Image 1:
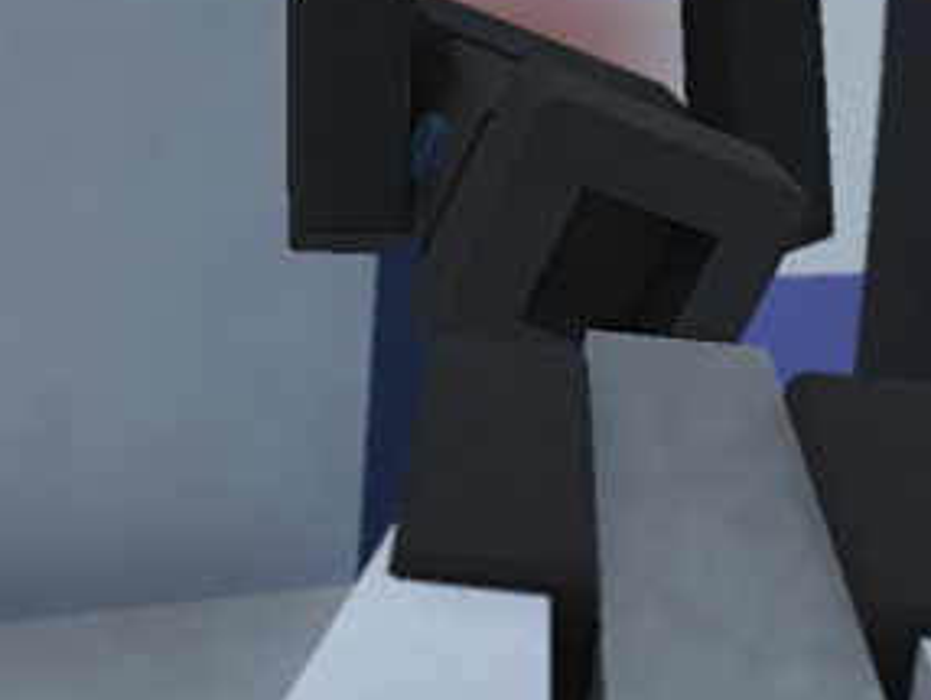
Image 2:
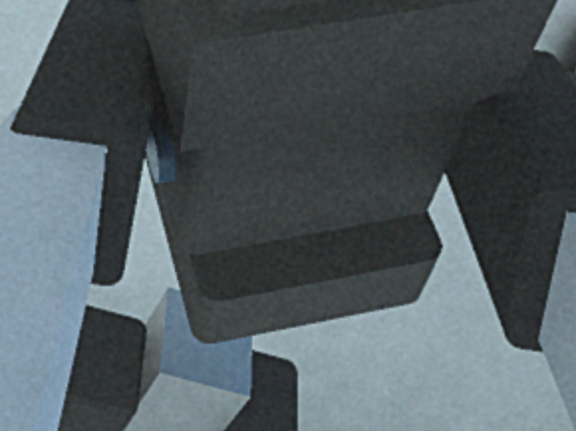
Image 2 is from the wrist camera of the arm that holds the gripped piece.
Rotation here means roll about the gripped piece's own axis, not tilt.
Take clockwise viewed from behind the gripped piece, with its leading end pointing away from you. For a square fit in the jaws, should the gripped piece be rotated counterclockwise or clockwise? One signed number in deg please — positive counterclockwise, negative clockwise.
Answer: -20
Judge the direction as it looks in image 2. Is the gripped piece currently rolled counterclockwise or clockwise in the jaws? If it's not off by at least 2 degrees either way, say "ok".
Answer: counterclockwise
